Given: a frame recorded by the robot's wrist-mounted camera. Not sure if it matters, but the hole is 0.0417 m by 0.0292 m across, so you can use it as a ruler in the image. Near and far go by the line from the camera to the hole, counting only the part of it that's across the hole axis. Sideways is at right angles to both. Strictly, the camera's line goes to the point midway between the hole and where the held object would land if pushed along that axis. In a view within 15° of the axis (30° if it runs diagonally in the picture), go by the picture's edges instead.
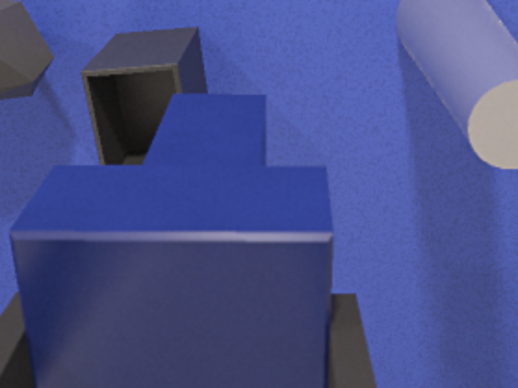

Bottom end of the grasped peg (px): (221, 155)
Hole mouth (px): (140, 130)
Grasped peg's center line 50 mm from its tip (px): (202, 248)
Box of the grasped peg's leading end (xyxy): [173, 93, 267, 213]
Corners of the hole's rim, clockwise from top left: (86, 76), (172, 69), (190, 181), (109, 187)
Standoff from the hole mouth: 32.8 mm
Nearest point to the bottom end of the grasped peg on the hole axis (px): (116, 172)
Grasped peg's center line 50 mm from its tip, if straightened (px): (197, 246)
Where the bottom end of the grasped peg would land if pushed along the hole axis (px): (232, 115)
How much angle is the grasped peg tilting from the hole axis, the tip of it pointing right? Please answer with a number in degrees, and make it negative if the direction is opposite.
-1
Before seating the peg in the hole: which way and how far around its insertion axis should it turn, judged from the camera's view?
counterclockwise 6°
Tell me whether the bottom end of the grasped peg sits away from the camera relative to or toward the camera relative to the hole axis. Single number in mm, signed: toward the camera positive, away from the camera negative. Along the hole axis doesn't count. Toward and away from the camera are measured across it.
18.5
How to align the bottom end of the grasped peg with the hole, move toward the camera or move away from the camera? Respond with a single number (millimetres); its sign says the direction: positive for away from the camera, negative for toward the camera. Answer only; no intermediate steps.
18.5
